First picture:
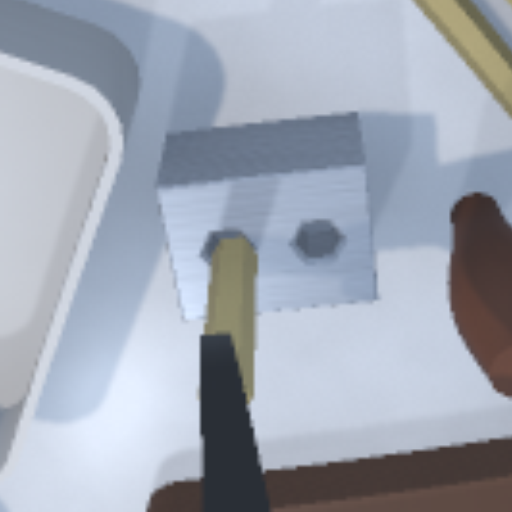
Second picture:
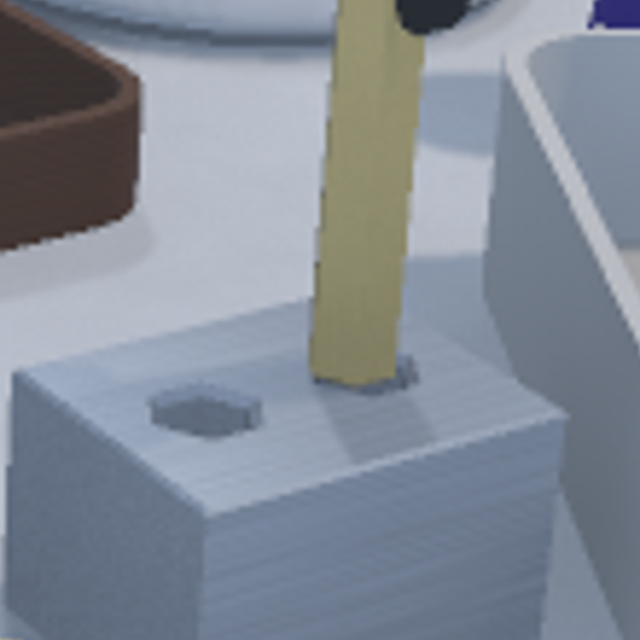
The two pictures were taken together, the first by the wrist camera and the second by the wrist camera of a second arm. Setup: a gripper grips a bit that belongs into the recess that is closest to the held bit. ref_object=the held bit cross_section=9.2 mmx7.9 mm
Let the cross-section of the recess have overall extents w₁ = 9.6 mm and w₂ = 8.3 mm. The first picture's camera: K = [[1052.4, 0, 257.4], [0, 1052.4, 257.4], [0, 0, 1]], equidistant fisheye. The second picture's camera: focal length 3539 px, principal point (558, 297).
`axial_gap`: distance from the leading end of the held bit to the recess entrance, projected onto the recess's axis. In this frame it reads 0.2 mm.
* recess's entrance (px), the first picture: (228, 251)
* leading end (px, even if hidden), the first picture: (234, 253)
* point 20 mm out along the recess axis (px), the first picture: (224, 309)
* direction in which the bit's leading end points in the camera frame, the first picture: [0.01, -0.53, 0.85]
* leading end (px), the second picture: (350, 368)
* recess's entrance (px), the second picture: (363, 369)
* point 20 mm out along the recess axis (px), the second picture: (380, 175)
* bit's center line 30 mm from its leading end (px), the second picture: (376, 73)
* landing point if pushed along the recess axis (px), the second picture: (350, 370)
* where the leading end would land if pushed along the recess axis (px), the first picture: (234, 253)
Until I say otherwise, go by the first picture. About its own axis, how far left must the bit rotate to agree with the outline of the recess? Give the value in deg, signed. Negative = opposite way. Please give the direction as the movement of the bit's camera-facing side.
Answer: 4.3
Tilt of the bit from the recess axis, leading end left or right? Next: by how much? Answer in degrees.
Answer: 0.0 deg
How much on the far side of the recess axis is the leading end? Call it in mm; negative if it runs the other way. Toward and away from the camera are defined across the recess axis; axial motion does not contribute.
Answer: 0.2
